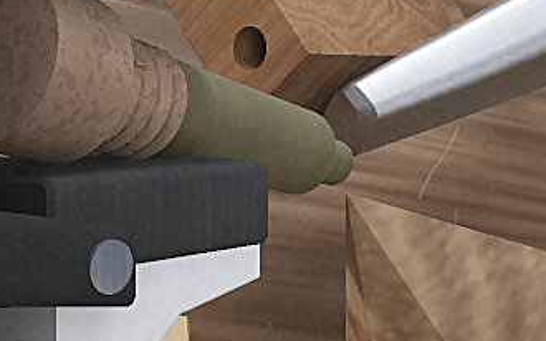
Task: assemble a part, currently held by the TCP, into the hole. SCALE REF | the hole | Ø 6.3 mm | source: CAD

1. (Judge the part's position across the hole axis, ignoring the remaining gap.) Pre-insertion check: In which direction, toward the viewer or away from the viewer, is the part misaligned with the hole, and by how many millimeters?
Toward the viewer, 15.2 mm
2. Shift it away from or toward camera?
Away
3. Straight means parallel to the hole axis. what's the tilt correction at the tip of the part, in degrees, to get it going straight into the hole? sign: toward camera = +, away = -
+9.6°
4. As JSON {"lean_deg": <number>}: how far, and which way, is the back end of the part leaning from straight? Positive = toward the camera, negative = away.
{"lean_deg": 9.6}
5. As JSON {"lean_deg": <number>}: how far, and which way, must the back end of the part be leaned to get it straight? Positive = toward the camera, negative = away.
{"lean_deg": -9.6}
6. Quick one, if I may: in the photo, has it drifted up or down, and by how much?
Down, 16.1 mm
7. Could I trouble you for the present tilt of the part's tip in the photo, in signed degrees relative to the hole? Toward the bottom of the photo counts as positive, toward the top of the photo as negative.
+11.5°
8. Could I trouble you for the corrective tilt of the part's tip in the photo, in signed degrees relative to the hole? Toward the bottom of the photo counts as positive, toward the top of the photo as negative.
-11.5°
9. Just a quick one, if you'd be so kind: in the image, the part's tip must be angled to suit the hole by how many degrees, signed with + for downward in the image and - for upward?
-11.5°
